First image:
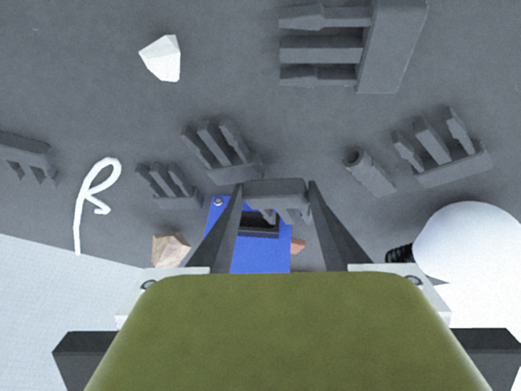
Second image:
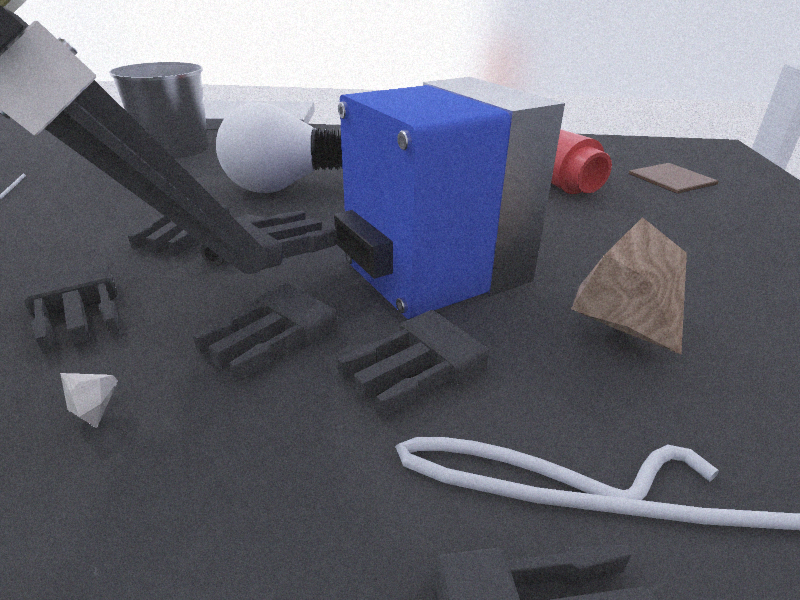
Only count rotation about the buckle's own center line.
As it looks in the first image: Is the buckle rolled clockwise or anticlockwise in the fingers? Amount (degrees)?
Clockwise, 6°

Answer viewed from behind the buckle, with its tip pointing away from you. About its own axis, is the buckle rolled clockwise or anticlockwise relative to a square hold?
Clockwise

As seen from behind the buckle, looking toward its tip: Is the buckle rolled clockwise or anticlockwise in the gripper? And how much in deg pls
Clockwise, 6°
